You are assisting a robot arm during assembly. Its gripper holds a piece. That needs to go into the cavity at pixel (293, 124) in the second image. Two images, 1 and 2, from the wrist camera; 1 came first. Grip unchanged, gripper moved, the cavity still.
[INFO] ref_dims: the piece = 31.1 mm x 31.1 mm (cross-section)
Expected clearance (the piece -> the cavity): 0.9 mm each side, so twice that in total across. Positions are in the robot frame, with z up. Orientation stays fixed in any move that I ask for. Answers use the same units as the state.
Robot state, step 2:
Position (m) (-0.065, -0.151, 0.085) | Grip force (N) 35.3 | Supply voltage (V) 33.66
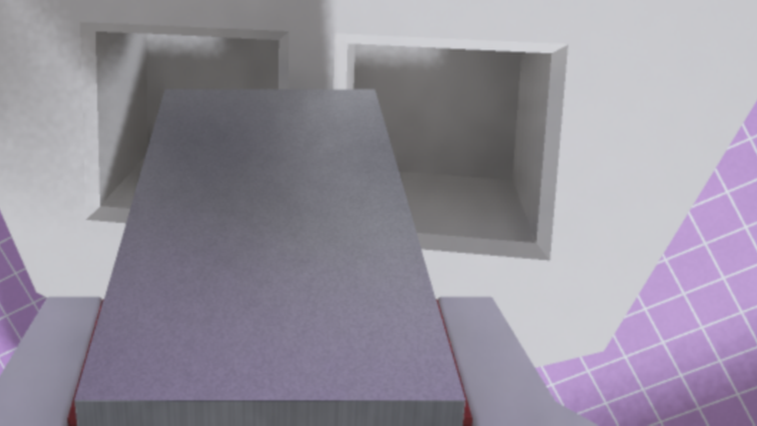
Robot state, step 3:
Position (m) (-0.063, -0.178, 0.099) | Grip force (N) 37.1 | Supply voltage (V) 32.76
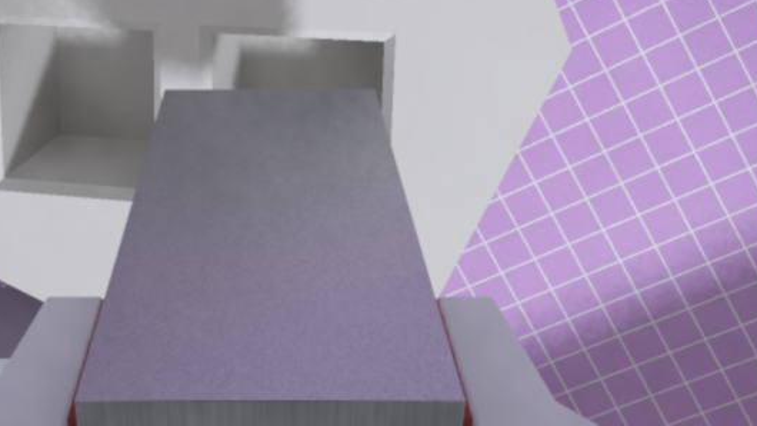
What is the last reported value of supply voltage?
32.76 V

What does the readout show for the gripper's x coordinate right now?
-0.063 m

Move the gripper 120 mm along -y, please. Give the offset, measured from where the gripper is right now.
(0.000, -0.120, 0.000)
